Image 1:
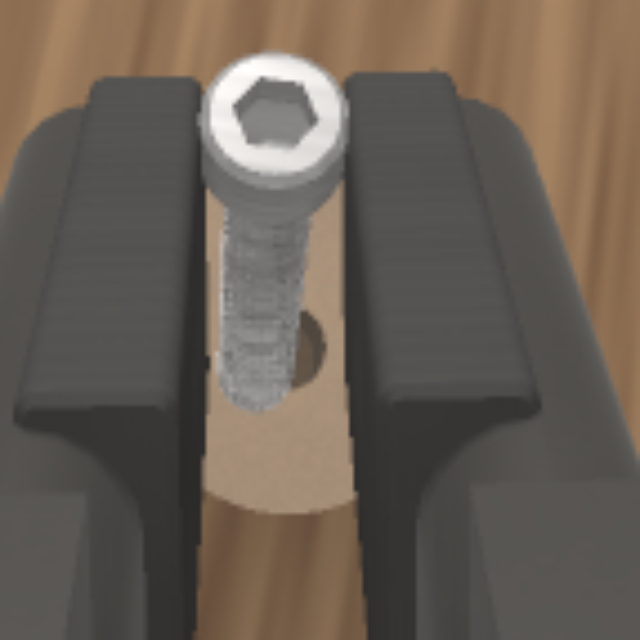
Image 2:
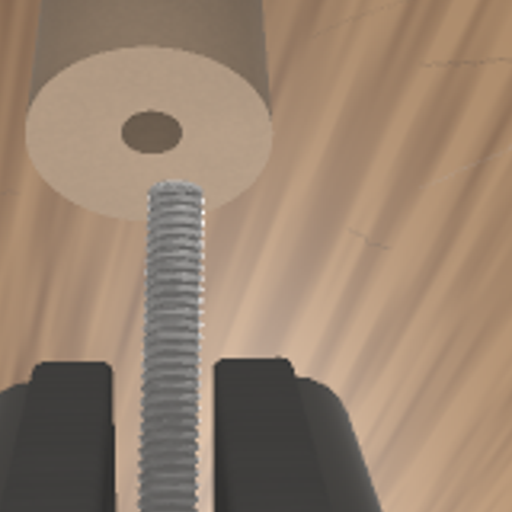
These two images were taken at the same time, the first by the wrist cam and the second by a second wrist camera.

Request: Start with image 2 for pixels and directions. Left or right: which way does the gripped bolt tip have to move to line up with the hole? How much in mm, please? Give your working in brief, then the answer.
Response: Leading end at (176, 190), hole at (151, 133)
Gap along the axis ≈ 10.8 mm
Pushed straight in, it lands at (176, 117)
Its miss has a component of 24.3 px right
Scale that way ≈ 9.04 px/mm
Offset = 24.3 / 9.04 = 2.7 mm
So: Left, 2.7 mm
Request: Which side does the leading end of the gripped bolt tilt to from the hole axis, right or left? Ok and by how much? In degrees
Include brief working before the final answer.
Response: Leading end at (176, 190)
30 mm back along its center line: (168, 489)
If it were straight, that would be at (176, 448)
The difference has a component of 7.0 px left
At about 11.17 px/mm, that's 7.0 / 11.17 = 0.6 mm
Its tail end leans asin(0.6 / 30) = 1° that way, so its leading end points right
So: Right, 1°
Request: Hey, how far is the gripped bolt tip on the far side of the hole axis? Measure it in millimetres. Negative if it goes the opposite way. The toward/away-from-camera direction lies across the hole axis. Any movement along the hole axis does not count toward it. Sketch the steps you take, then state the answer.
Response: Leading end at (176, 190), hole at (151, 133)
Gap along the axis ≈ 10.8 mm
Pushed straight in, it lands at (176, 117)
Its miss has a component of 16.2 px toward the camera
Scale that way ≈ 6.43 px/mm
Offset = 16.2 / 6.43 = 2.5 mm
So: -2.5
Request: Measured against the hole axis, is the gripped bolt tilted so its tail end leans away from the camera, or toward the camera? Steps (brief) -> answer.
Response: If it were straight, the gripped bolt would be seen about 48° from end-on
It's seen about 68° from end-on
Its tail end leans 68 - 48 = 20° away from the camera, so its leading end points toward the camera
So: Away
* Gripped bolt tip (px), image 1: (255, 375)
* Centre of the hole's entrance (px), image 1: (285, 347)
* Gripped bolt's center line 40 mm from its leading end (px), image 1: (275, 119)
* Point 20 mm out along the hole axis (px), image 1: (292, 335)
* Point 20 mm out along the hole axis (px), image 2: (148, 275)
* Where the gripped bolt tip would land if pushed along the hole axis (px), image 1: (253, 379)
